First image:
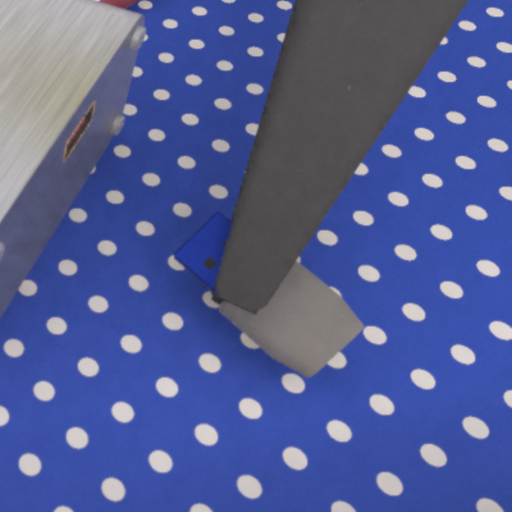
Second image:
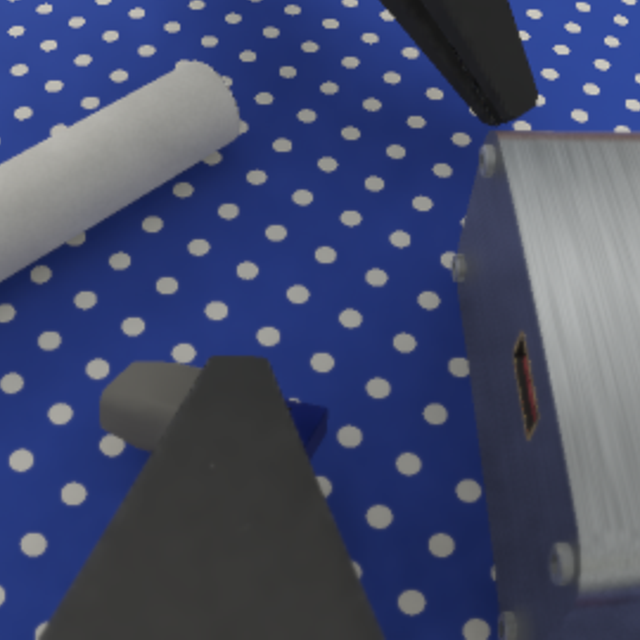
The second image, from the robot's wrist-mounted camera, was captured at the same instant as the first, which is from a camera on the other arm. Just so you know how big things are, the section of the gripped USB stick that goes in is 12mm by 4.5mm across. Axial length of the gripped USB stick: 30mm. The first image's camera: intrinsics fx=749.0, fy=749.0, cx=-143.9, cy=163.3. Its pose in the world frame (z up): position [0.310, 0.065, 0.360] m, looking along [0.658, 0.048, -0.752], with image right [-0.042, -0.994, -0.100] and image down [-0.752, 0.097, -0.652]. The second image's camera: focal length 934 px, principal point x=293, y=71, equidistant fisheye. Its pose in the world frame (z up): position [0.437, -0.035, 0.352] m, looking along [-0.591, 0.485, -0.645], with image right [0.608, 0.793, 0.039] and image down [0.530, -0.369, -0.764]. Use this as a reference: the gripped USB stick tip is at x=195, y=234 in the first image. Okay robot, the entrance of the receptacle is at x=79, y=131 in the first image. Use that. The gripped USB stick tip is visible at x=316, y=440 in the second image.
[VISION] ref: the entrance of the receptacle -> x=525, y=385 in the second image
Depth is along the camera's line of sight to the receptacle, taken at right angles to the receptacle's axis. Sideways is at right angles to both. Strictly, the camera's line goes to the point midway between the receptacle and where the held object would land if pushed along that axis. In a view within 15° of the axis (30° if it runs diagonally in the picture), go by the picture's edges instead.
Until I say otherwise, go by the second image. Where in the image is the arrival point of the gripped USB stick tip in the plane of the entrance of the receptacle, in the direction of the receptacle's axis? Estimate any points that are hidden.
x=499, y=437
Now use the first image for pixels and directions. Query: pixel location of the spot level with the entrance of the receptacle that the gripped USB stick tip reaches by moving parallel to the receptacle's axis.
x=69, y=182
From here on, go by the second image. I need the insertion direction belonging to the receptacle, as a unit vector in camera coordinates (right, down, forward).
[1.00, 0.03, 0.03]
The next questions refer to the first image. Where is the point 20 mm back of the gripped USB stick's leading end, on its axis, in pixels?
x=284, y=309
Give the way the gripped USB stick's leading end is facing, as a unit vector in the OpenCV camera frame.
[-0.62, -0.65, 0.45]
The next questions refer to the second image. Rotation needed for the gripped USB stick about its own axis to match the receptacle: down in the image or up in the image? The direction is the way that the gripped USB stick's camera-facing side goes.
Down
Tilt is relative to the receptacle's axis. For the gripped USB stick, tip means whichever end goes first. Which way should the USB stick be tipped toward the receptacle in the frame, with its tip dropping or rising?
rising
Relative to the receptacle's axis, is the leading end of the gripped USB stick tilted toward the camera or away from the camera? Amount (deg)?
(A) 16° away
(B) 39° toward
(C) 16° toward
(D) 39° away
C
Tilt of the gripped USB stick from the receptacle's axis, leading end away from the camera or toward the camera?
Toward
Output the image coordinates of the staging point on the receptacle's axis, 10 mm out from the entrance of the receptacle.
x=449, y=387
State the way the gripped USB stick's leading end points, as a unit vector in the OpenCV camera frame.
[0.95, 0.10, -0.29]
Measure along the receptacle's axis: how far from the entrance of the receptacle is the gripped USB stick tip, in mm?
26.1 mm
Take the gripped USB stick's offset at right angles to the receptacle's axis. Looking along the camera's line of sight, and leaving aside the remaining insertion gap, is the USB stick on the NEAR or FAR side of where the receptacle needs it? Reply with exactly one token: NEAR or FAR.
FAR
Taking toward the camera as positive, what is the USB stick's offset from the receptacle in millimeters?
-13.6 mm
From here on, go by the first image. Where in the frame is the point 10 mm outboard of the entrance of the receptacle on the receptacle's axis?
x=129, y=150
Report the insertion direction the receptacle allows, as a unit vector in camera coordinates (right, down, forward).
[-0.82, -0.38, 0.44]
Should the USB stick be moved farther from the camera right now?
No
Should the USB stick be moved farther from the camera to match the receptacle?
No
